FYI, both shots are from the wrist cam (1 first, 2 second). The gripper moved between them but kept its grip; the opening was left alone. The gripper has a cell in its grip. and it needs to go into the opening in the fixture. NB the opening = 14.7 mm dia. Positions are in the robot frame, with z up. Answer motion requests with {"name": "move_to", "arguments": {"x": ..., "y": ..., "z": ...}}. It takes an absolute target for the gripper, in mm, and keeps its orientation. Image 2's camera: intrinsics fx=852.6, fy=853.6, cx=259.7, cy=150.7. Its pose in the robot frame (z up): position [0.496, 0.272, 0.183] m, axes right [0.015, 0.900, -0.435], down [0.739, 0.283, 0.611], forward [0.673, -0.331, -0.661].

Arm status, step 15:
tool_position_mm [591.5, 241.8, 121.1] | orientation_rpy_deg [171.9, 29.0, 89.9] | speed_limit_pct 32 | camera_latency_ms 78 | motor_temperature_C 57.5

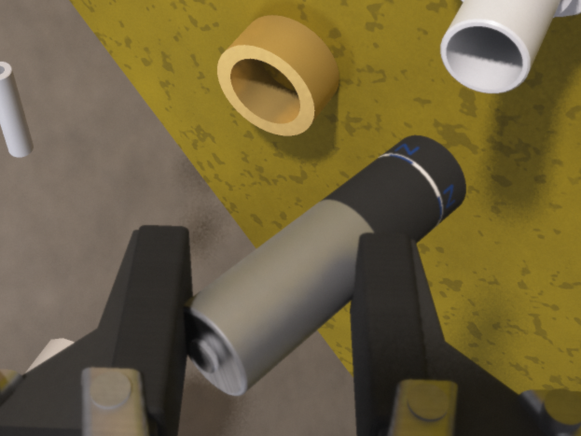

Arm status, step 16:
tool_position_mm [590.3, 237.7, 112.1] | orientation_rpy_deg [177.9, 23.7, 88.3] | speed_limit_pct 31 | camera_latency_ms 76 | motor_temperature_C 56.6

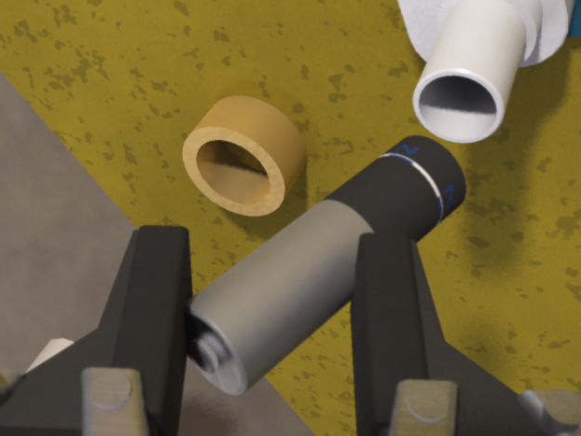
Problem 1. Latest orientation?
[177.9, 23.7, 88.3]
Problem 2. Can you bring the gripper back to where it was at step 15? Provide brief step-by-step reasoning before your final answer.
Now at [590.3, 237.7, 112.1]
Move by [1.2, 4.1, 9.0]
x: 590.3 + 1.2 = 591.5
y: 237.7 + 4.1 = 241.8
z: 112.1 + 9.0 = 121.1
=> {"name": "move_to", "arguments": {"x": 591.5, "y": 241.8, "z": 121.1}}
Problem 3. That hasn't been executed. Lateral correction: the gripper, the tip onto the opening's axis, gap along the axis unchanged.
{"name": "move_to", "arguments": {"x": 594.9, "y": 237.5, "z": 112.2}}
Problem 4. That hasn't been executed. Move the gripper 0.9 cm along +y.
{"name": "move_to", "arguments": {"x": 590.3, "y": 246.7, "z": 112.1}}
